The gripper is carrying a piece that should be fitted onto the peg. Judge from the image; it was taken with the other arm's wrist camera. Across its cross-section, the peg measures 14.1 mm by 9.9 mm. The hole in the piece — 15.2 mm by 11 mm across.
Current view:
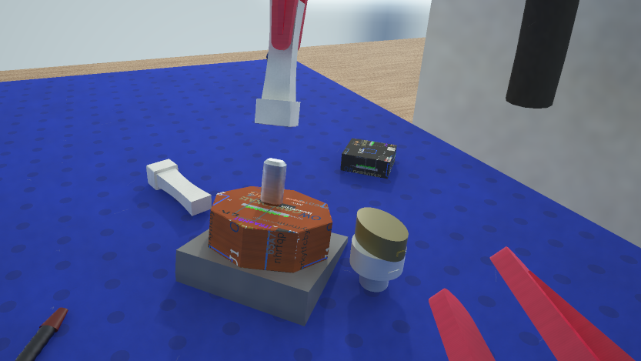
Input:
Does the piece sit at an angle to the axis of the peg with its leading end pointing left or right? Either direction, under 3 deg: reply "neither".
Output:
neither
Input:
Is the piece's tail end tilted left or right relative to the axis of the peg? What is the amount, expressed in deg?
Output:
left, 0.6 deg
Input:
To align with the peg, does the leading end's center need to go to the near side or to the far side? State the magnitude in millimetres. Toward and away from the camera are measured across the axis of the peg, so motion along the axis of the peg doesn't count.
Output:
Can't tell exactly from this view: probably between 3.0 mm to the near side and 7.0 mm to the far side. I'd look again from closer, or from another side.
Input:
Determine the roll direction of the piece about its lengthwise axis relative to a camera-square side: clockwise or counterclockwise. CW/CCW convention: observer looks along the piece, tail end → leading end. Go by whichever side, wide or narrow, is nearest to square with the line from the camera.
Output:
clockwise
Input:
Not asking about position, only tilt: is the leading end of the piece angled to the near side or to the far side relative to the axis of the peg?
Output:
near side
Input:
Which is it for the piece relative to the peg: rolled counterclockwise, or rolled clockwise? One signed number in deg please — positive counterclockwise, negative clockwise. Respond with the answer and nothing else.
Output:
1.5
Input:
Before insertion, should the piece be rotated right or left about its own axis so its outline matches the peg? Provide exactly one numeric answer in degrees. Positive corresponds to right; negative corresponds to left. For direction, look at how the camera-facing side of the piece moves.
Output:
-1.5
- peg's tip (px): (275, 160)
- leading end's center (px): (276, 124)
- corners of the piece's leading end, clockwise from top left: (253, 123), (265, 122), (298, 126), (289, 127)
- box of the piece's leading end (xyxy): [253, 122, 298, 127]
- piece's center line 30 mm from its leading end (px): (281, 72)
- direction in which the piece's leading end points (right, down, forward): [-0.08, 0.99, 0.14]
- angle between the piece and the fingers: 0.0 deg
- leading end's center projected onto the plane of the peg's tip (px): (272, 161)
